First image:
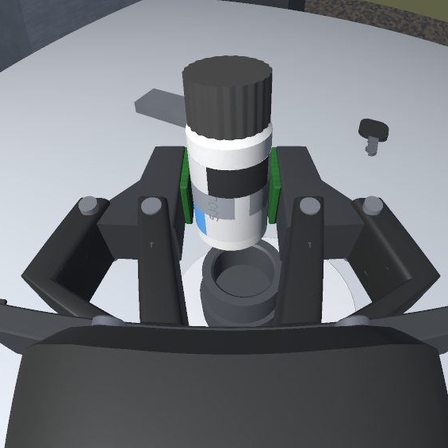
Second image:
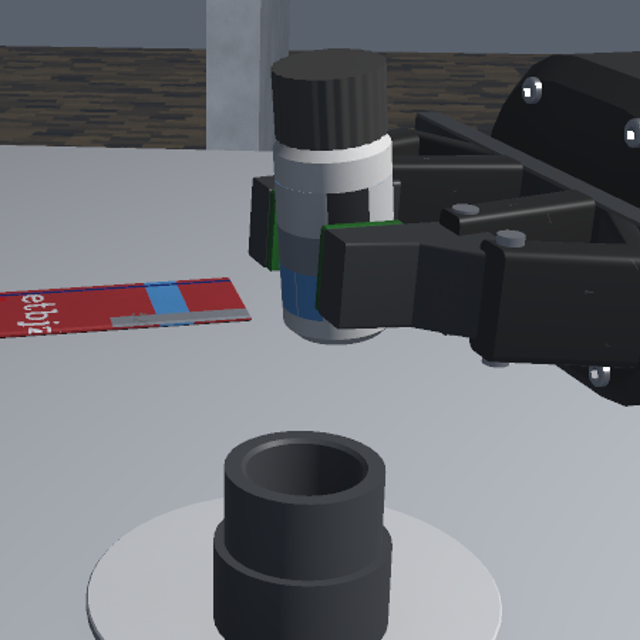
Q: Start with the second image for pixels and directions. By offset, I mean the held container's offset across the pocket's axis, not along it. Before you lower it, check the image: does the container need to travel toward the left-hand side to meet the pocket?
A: Yes

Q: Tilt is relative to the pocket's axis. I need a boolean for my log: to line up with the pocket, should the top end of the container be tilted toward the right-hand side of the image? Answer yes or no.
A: yes

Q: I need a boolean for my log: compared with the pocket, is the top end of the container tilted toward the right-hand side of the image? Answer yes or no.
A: no

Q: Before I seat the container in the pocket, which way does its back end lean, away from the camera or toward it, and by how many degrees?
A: Toward the camera, by 3 degrees.

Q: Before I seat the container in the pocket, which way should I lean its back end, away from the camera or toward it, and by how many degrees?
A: Away from the camera, by 3 degrees.

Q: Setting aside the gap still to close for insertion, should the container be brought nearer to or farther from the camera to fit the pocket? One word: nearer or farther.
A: farther

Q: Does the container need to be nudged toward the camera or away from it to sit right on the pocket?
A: Away from it

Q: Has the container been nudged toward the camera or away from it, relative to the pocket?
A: Toward it
